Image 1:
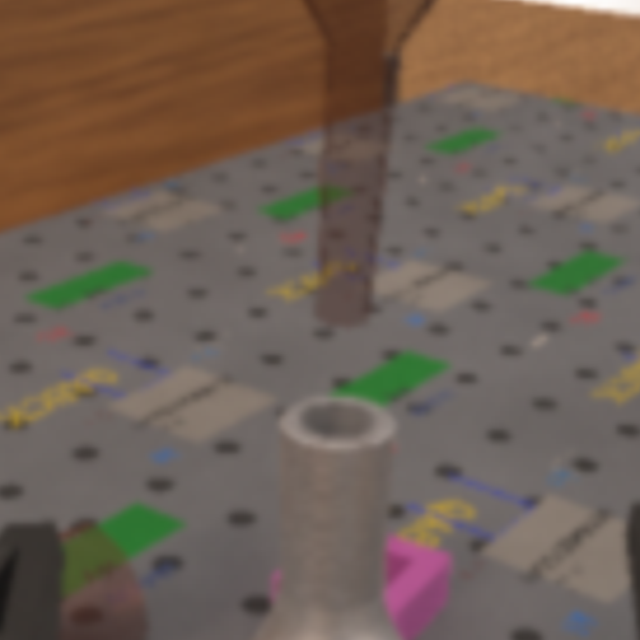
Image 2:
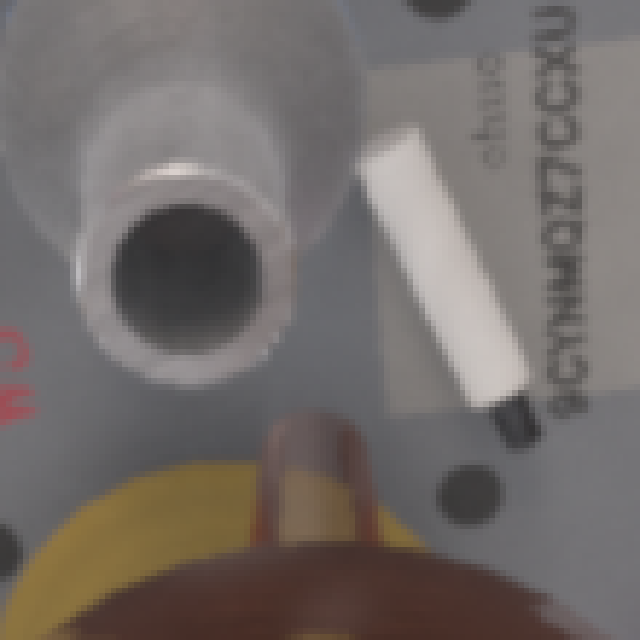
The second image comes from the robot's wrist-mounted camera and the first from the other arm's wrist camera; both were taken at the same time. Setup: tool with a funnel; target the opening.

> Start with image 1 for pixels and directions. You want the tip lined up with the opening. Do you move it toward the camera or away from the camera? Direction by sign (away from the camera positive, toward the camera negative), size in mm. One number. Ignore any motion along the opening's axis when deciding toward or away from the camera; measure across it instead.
-14.2
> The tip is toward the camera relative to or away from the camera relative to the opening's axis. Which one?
away
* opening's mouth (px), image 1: x=338, y=419
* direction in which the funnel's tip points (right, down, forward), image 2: [0.00, -0.52, 0.86]
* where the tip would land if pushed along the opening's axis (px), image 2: x=306, y=413
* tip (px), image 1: x=342, y=316
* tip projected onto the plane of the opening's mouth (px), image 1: x=340, y=379
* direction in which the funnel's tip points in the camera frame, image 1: [-0.06, 0.80, 0.59]
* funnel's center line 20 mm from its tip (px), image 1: x=352, y=189
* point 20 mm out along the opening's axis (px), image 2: x=190, y=366
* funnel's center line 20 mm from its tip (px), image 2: x=316, y=568
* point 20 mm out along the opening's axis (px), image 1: x=343, y=292
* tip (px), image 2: x=314, y=463
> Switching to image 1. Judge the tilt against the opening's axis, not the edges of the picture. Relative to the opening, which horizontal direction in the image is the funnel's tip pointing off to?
Left
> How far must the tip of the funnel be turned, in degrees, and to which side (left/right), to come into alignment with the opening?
2 degrees, right
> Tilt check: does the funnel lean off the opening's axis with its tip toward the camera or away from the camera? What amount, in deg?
away, 3°
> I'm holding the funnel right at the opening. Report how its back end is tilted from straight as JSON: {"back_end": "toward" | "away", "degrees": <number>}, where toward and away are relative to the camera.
{"back_end": "toward", "degrees": 3}
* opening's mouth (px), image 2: x=187, y=280
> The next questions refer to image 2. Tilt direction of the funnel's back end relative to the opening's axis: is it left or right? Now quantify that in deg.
left, 3°
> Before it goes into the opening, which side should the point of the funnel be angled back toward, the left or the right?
It should be angled back toward the left.
